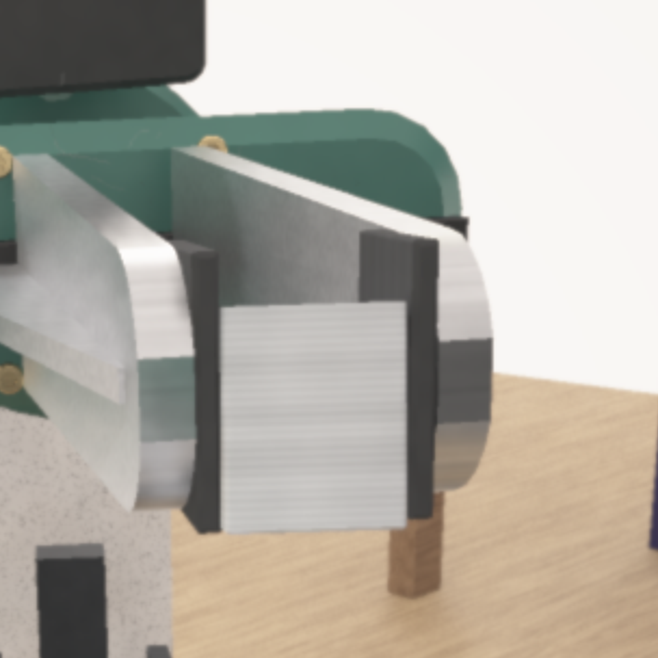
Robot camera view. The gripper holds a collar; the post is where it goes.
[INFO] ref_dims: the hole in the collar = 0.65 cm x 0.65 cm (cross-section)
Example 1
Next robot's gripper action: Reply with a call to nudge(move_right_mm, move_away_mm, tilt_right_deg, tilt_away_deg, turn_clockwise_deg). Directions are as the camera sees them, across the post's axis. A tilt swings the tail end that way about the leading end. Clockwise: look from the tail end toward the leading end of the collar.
nudge(-19.6, 6.7, 0, -6, 0)
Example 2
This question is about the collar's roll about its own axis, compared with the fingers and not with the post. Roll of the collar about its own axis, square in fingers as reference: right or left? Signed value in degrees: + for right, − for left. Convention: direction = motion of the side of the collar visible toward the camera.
-5
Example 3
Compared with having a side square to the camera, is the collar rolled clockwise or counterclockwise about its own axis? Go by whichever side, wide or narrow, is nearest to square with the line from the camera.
counterclockwise
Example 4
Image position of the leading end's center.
x=302, y=524
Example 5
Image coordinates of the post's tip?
x=69, y=550
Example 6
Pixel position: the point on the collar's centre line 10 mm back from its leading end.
x=300, y=401
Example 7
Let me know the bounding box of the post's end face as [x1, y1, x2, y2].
[35, 542, 105, 559]
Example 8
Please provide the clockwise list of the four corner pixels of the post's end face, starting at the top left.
x=36, y=545, x=103, y=542, x=105, y=556, x=35, y=559
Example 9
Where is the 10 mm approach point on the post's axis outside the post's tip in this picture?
x=65, y=437
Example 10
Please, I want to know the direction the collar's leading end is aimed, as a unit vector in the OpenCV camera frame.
[0.03, 0.99, 0.11]
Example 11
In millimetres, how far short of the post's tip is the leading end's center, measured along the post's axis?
3.1 mm
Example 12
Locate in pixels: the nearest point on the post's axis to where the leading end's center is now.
x=68, y=516
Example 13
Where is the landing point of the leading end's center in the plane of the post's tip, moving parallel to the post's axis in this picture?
x=302, y=561
